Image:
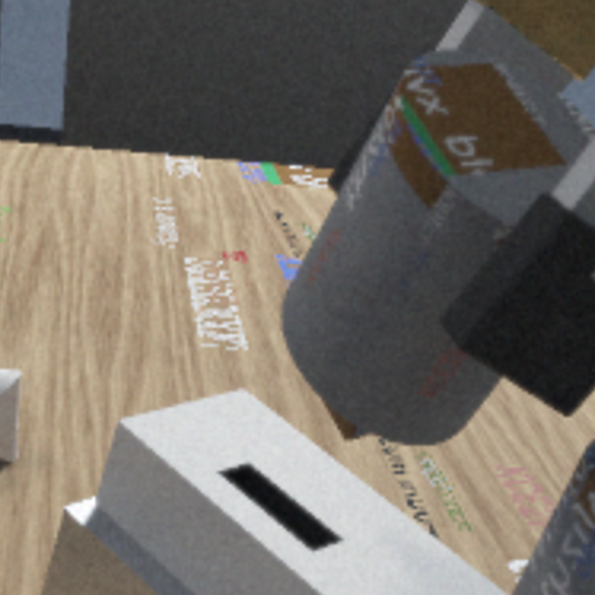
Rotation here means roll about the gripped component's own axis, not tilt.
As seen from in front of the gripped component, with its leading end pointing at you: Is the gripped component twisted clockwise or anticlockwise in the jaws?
Clockwise

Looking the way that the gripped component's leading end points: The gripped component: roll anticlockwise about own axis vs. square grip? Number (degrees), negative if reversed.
21
